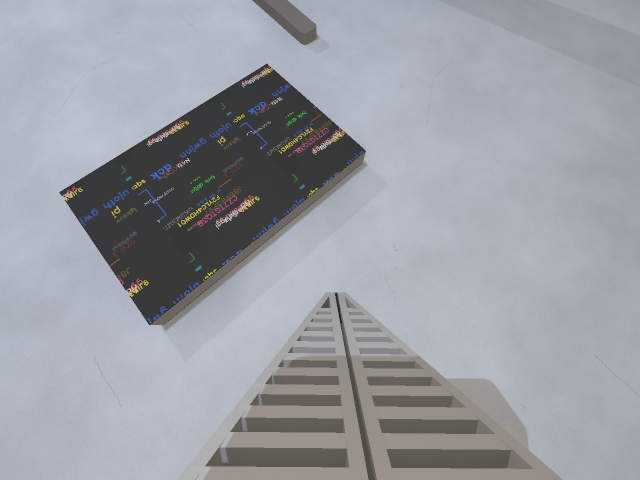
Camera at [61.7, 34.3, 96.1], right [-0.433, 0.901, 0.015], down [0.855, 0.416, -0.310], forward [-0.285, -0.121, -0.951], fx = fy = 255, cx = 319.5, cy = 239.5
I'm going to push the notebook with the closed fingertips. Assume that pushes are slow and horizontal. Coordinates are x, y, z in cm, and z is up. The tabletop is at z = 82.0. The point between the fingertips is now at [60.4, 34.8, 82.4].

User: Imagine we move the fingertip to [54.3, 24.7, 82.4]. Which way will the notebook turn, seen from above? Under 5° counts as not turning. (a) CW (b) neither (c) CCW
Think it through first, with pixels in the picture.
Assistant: The push goes from [335, 304] to [231, 144].
In the picture, it goes mostly up.
The center of mass is at [222, 176].
The push's line passes right of the center of mass.
Pushing up, right of the center of mass, turns it counterclockwise.
Answer: c
